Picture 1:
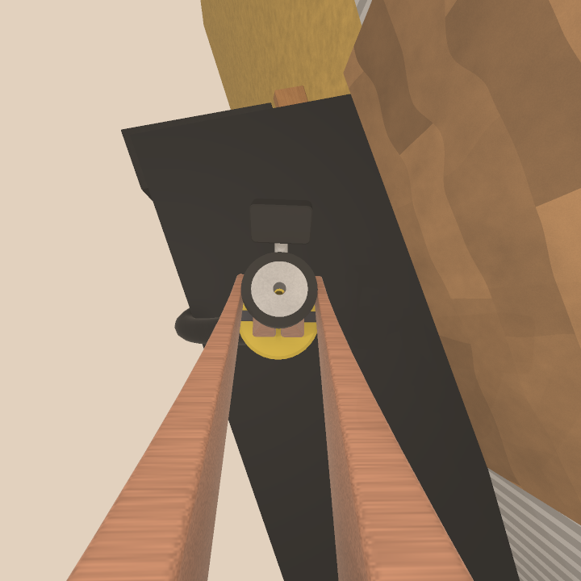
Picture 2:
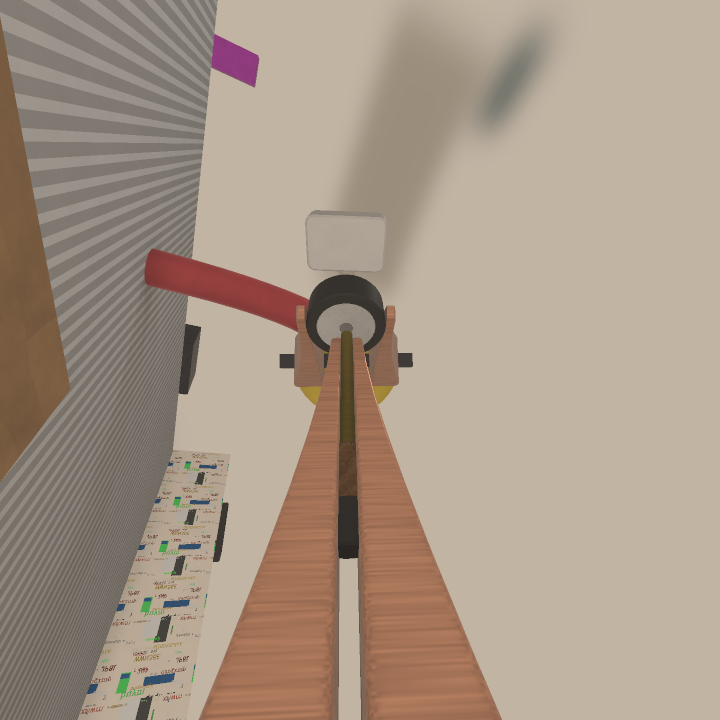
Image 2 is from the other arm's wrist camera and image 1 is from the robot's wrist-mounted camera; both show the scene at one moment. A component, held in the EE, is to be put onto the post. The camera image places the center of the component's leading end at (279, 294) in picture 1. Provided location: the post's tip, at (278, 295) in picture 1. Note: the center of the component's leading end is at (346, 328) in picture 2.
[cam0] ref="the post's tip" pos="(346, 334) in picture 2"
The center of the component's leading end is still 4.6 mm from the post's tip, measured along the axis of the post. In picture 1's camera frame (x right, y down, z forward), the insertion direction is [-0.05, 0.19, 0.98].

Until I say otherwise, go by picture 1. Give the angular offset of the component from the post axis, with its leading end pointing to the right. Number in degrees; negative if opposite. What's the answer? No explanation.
0
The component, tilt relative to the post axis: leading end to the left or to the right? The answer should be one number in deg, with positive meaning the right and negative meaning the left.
0
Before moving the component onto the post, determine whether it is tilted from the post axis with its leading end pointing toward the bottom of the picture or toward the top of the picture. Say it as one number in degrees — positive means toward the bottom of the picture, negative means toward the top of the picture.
0
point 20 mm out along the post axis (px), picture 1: (279, 287)
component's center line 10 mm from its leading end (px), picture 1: (279, 290)
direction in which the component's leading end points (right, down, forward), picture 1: [-0.05, 0.19, 0.98]
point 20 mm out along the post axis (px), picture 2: (346, 306)
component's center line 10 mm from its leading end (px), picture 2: (346, 313)
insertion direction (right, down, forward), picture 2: [0.03, 0.69, -0.72]
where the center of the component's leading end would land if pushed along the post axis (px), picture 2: (346, 335)
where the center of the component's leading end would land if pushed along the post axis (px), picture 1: (279, 295)
